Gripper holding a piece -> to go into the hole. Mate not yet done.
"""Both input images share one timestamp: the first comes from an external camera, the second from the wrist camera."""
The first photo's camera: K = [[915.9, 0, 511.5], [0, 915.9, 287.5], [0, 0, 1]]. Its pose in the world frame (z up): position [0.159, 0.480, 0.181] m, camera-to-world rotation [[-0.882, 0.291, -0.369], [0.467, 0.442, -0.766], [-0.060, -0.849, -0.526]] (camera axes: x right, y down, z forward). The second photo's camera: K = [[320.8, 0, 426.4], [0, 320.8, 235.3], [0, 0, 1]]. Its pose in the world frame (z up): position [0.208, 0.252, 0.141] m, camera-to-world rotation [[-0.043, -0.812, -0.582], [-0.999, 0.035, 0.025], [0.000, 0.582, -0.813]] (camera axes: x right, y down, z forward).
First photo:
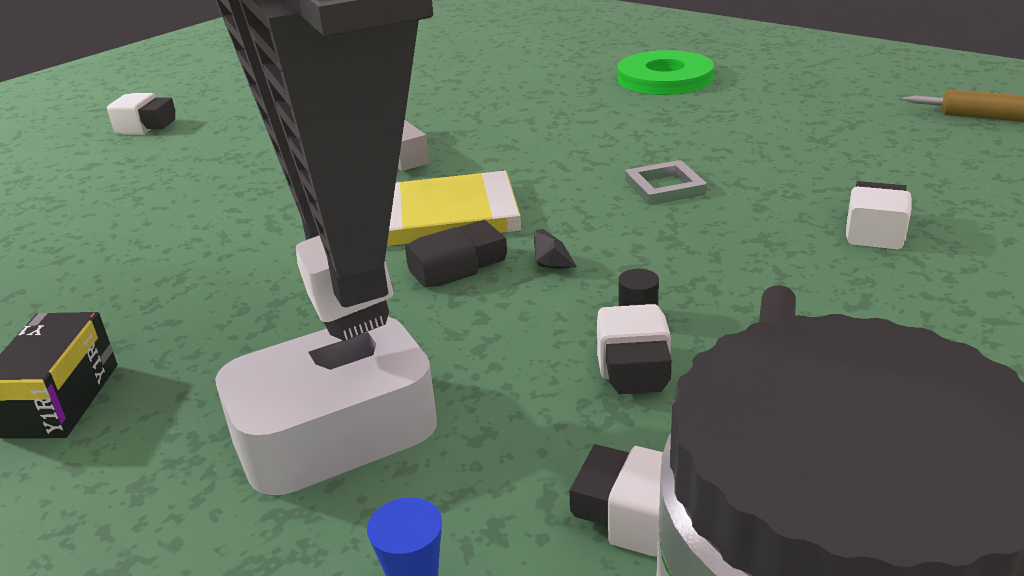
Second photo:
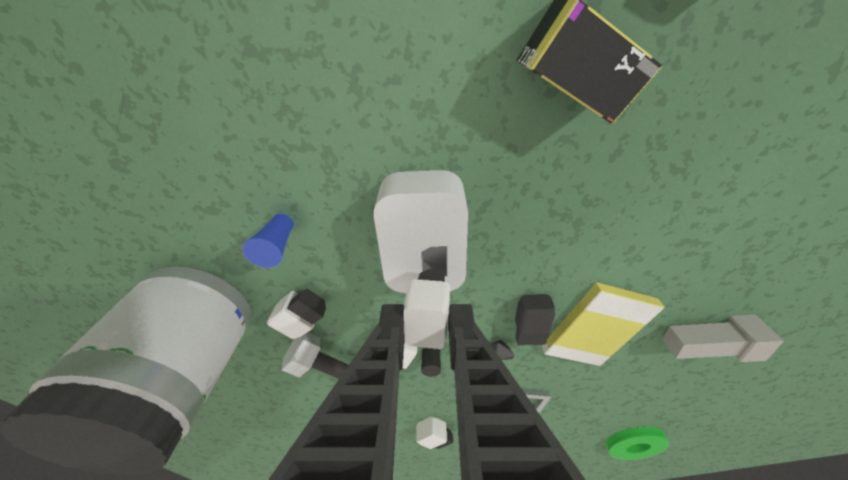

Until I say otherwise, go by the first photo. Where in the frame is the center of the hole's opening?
[345, 351]

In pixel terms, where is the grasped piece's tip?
[358, 321]

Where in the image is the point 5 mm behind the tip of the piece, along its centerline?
[355, 309]

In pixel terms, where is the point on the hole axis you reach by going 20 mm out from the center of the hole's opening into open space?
[334, 296]

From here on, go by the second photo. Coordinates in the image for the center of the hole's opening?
[434, 262]

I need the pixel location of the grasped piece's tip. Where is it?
[432, 285]

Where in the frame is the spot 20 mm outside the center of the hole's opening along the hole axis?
[435, 292]

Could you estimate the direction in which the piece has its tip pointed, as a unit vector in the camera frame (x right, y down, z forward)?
[0.12, -0.48, 0.87]

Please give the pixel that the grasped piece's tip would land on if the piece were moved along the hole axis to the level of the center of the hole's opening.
[431, 270]

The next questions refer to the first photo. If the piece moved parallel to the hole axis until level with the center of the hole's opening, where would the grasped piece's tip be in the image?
[363, 348]

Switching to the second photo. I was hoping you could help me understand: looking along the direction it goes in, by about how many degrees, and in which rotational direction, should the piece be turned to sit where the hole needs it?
2° counterclockwise

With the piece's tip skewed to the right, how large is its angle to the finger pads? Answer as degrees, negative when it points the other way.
7

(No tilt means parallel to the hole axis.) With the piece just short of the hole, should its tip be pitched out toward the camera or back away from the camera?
Out toward the camera

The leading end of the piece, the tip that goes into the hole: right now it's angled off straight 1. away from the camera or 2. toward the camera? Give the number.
1

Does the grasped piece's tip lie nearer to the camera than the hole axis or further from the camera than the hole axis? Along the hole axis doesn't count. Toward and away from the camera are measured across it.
Further

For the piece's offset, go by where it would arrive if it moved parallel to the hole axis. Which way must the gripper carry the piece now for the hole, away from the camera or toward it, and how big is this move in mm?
Toward the camera, 5 mm.

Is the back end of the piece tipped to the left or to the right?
left

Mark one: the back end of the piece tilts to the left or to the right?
left

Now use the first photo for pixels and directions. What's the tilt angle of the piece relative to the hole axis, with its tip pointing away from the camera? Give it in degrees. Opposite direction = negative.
8

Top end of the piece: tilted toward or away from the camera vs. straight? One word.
toward

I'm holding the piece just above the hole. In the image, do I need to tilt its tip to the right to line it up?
No

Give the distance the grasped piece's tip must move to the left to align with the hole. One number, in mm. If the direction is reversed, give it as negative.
6
